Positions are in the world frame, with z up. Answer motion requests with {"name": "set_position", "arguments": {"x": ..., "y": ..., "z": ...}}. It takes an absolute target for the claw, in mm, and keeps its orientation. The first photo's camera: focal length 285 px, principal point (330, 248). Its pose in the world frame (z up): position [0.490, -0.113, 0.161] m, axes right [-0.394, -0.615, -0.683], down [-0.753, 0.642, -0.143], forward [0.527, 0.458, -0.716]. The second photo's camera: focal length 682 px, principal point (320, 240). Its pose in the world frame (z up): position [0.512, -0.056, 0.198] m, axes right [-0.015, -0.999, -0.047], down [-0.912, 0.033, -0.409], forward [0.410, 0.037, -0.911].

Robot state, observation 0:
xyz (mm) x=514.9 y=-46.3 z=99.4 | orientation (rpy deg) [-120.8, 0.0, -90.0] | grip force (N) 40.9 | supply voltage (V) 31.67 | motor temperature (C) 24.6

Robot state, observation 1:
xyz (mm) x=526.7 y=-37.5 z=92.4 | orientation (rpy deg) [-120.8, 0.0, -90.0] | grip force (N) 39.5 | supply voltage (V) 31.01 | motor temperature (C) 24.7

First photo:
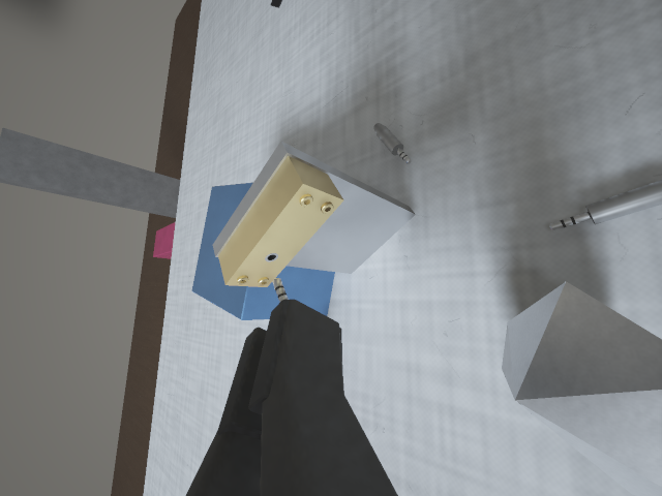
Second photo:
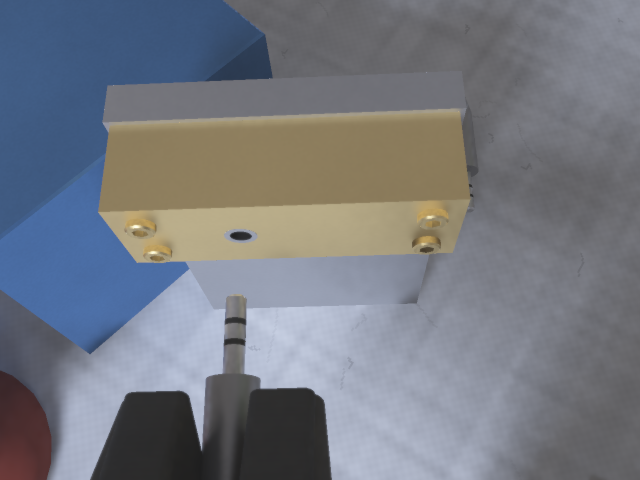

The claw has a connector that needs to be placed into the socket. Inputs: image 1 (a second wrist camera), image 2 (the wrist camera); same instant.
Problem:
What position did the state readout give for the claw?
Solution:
x=526.7 y=-37.5 z=92.4
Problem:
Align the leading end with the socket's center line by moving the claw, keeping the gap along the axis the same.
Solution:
{"name": "set_position", "arguments": {"x": 526.7, "y": -37.6, "z": 90.7}}
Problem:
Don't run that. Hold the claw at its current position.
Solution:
{"name": "set_position", "arguments": {"x": 526.7, "y": -37.5, "z": 92.4}}
